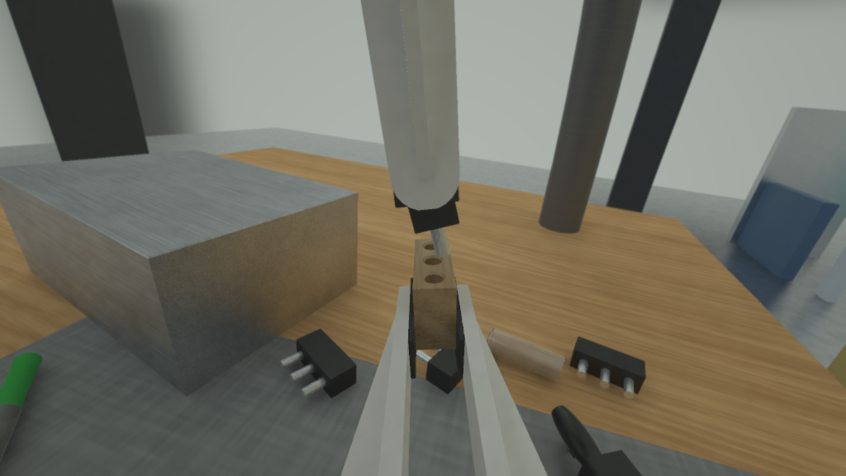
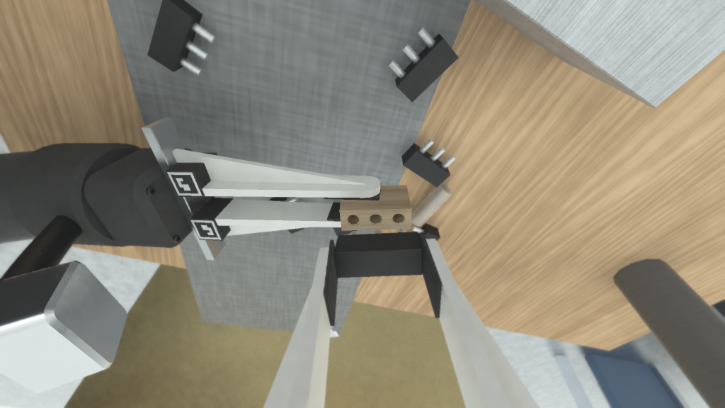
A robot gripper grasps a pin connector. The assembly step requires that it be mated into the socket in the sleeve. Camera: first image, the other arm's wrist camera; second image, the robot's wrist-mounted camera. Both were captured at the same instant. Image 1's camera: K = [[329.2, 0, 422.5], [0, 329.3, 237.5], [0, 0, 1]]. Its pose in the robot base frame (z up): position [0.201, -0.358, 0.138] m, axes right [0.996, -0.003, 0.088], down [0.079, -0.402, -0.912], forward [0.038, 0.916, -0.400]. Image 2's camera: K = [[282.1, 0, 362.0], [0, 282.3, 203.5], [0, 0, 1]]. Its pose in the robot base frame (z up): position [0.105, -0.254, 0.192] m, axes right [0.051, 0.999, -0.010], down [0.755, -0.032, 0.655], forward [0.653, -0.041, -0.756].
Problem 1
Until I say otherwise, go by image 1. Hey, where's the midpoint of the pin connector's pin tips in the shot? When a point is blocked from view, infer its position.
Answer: (439, 237)
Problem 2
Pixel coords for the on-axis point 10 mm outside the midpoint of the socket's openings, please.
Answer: (432, 234)
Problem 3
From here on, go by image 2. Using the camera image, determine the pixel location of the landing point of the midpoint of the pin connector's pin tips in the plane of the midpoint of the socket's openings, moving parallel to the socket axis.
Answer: (377, 223)
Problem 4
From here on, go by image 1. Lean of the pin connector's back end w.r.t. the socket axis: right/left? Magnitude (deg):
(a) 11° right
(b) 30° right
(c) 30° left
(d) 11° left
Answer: d
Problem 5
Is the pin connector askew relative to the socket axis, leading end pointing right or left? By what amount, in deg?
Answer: Right, 11°
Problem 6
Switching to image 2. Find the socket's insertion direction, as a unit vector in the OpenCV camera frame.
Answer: [0.02, -0.56, 0.83]
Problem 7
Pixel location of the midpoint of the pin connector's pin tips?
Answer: (378, 233)
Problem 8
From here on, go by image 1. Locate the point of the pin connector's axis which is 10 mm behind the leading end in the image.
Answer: (433, 211)
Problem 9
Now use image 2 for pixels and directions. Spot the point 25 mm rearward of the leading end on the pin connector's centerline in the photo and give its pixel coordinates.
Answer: (378, 261)
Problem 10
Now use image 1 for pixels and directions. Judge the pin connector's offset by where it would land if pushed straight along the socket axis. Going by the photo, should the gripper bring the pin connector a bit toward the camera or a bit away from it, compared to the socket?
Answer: A bit toward the camera, 1 mm.
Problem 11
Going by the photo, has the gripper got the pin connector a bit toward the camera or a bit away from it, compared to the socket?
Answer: A bit away from the camera, 1 mm.
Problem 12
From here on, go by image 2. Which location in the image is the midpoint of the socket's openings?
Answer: (375, 219)
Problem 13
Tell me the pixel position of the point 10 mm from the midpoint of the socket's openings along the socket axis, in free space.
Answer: (376, 231)
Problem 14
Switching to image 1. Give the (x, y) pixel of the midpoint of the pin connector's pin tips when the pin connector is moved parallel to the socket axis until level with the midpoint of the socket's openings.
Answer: (440, 258)
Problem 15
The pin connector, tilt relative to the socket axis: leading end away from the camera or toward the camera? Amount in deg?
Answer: Away, 2°
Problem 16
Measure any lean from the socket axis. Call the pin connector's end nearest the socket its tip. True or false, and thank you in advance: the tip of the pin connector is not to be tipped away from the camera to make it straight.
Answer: True
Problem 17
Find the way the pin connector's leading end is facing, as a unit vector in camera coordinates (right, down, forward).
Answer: [0.23, 0.88, 0.41]
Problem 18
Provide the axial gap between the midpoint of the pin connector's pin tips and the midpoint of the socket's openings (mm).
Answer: 8 mm
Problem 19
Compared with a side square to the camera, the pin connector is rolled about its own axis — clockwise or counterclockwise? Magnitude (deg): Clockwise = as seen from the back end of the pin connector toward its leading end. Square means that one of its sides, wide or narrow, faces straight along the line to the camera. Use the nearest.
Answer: Clockwise, 1°
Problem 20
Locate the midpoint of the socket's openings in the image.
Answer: (432, 260)
